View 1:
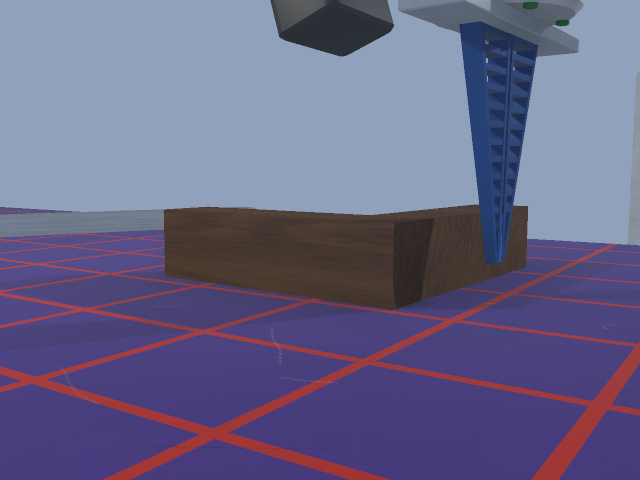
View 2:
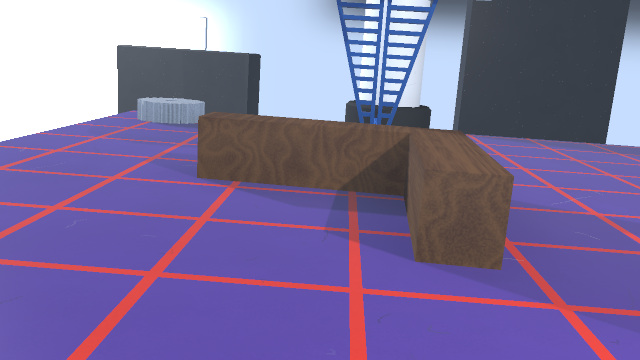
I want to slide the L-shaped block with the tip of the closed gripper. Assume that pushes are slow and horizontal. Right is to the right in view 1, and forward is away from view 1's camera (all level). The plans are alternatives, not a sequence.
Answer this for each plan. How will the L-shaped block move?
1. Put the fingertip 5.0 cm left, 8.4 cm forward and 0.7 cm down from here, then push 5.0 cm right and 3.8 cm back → It slides, and turns clockwise by about 10° (seen from above).
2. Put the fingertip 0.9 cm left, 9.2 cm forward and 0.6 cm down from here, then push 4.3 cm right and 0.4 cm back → It slides, and turns clockwise by about 10° (seen from above).
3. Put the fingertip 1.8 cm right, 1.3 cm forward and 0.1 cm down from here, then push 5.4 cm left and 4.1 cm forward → It slides, and turns counterclockwise by about 10° (seen from above).
